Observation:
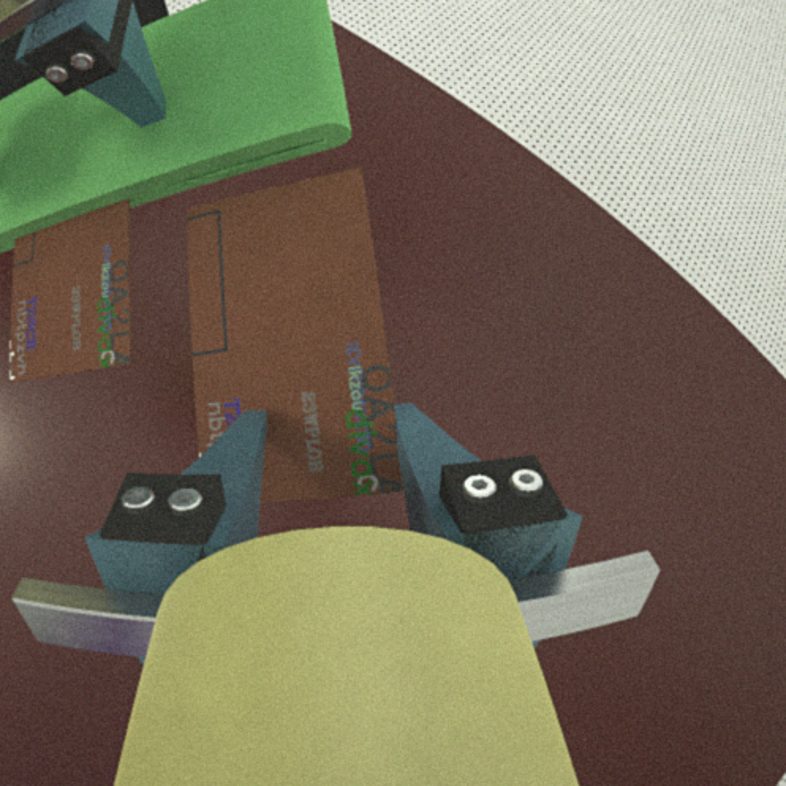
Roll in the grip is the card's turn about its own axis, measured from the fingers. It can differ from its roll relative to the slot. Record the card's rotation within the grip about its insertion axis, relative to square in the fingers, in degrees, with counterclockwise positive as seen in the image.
+16°
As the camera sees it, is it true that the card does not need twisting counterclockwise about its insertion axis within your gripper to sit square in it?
Yes
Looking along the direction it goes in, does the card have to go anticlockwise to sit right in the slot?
Yes
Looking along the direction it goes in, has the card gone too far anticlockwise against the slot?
No
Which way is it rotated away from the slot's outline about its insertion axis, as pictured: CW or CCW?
CW
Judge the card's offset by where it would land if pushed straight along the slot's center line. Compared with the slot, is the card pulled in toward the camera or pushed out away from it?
Pushed out
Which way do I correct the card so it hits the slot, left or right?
left
